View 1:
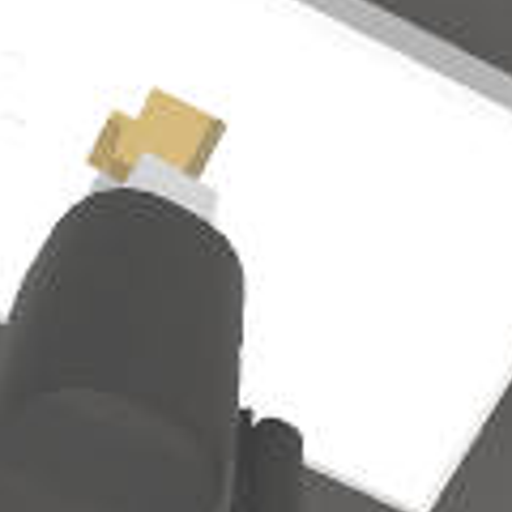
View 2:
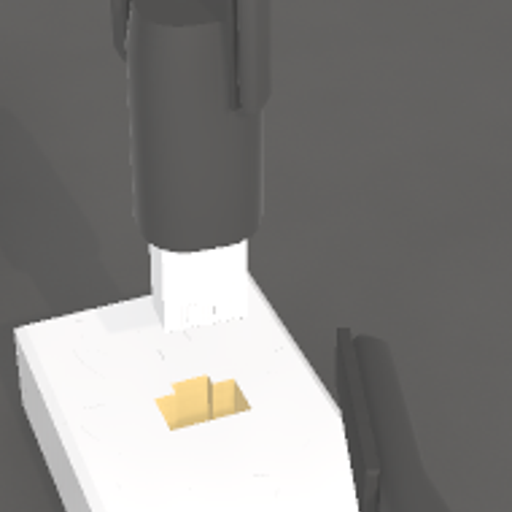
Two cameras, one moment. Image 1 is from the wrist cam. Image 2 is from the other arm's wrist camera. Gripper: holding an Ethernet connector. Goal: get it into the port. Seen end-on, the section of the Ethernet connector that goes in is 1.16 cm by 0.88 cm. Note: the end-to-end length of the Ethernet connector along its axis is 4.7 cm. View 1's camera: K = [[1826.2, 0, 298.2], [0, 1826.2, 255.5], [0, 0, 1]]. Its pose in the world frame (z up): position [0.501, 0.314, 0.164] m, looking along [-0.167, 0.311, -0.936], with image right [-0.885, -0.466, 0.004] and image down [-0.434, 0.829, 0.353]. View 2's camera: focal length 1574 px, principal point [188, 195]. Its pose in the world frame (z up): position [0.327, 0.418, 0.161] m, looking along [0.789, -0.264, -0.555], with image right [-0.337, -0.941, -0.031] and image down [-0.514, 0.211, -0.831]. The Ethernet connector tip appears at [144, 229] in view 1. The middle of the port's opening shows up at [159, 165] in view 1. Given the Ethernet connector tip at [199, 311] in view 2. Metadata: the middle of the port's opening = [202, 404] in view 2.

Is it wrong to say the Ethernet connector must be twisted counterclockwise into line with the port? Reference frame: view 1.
No
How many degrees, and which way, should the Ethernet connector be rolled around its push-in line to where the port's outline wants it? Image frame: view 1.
3.8° counterclockwise.
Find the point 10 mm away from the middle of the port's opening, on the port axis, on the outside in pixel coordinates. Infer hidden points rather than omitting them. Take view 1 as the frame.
[151, 202]
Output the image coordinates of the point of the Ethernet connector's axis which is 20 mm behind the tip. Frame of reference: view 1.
[123, 325]
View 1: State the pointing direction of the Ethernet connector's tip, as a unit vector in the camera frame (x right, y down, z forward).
[-0.01, -0.34, 0.94]
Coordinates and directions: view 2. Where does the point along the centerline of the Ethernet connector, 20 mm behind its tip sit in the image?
[196, 188]
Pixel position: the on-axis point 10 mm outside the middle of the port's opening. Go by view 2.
[200, 349]
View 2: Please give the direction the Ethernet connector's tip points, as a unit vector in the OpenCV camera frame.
[0.02, 0.83, 0.55]
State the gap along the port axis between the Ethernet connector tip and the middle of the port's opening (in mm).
16.6
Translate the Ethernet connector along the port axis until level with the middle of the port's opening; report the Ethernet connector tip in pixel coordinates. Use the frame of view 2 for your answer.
[202, 404]
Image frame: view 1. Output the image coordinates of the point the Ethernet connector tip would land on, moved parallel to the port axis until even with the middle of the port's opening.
[158, 165]
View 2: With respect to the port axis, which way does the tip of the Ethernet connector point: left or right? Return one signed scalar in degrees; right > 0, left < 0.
-0.6
